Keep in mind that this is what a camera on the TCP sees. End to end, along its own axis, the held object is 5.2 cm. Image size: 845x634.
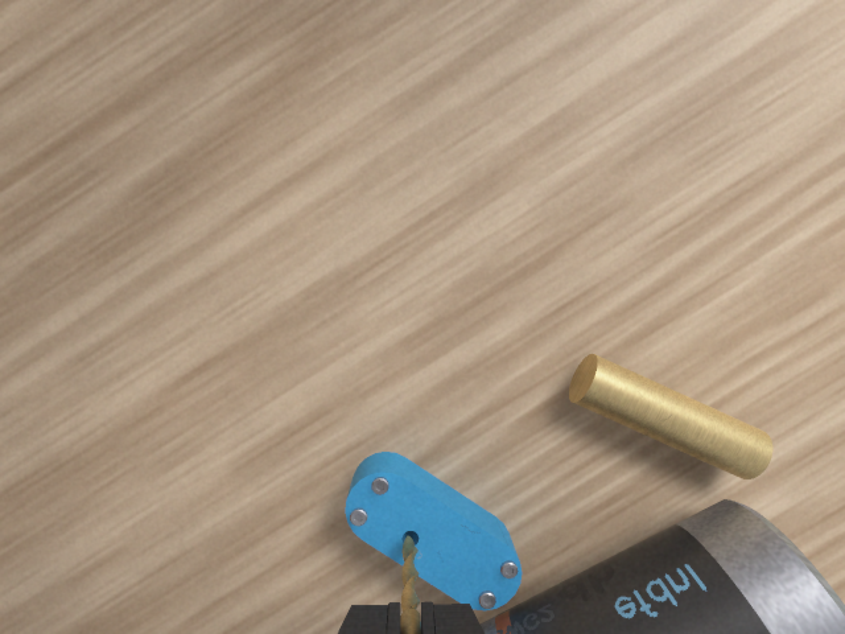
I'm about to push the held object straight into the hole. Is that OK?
Yes. It's lined up and straight, so push it straight in.
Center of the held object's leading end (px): [410, 542]
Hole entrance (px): [410, 538]
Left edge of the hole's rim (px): [402, 538]
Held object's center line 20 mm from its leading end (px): [410, 590]
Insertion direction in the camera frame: [-0.01, -0.08, 1.00]
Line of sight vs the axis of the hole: 28 degrees
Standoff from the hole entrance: 2.2 mm
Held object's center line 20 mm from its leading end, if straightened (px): [410, 590]
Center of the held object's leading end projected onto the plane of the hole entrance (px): [410, 538]
